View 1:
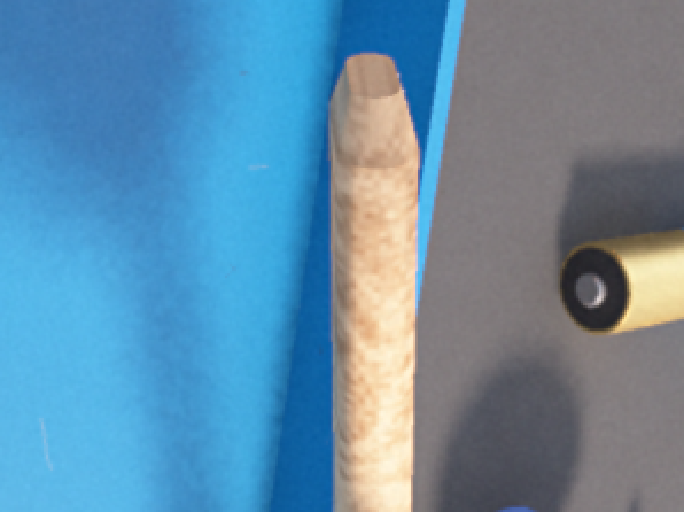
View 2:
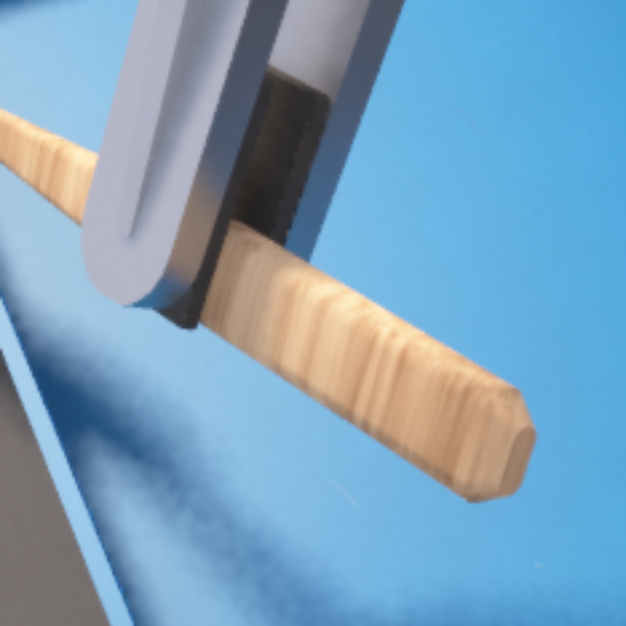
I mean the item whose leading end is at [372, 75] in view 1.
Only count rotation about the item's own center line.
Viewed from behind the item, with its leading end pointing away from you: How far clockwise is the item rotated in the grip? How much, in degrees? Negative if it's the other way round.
4.8
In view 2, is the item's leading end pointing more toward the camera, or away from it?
toward
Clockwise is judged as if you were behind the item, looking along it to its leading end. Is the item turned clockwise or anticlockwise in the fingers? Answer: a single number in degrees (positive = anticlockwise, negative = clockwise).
-4.8
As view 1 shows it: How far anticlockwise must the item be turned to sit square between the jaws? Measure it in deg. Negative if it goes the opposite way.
-4.8
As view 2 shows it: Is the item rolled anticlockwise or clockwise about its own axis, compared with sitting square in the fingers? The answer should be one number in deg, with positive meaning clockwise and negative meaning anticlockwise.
-4.8
